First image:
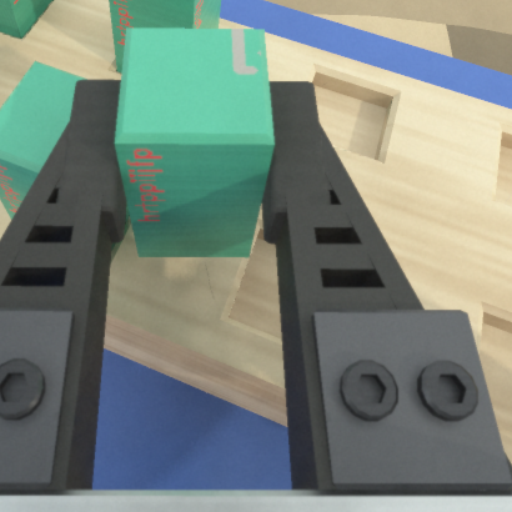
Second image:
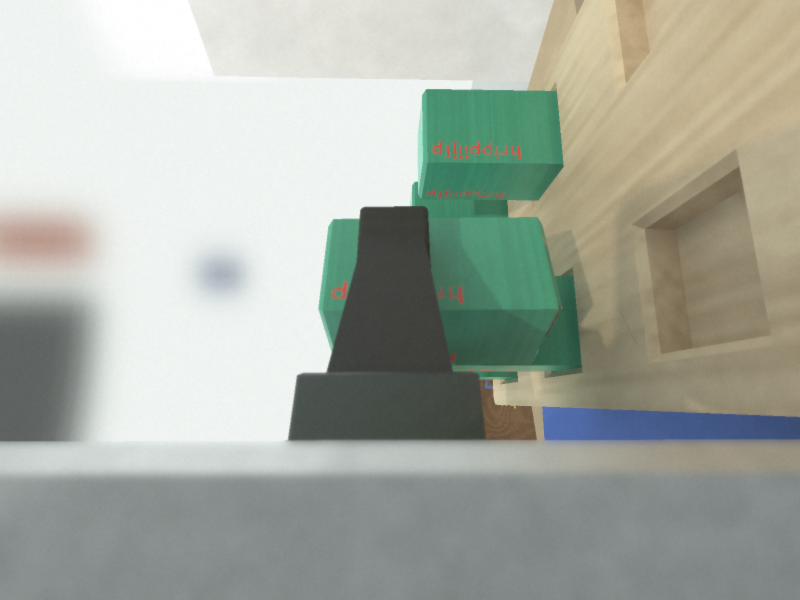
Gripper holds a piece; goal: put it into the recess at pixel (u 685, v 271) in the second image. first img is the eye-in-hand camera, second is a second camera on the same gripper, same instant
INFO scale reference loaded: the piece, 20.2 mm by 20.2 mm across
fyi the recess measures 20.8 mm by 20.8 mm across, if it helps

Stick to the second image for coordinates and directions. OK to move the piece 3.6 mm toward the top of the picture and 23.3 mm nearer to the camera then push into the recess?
Not yet. Tilt the piece's tail end 2.1 degrees nearer to the camera, pivoting on its tip. Twist it 21.2 degrees clockwise, as seen from its tail end. Then make that move, and push it straight in.
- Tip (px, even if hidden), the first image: (194, 209)
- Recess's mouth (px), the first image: (293, 287)
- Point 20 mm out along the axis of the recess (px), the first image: (315, 250)
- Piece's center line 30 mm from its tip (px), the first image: (194, 119)
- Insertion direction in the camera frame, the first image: [-0.05, 0.55, 0.84]
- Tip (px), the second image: (538, 293)
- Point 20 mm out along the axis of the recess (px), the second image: (543, 270)
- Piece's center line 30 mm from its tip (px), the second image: (381, 294)
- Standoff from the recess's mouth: 12.7 mm
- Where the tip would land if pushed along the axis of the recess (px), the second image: (604, 293)
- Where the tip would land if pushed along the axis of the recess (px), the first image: (191, 235)
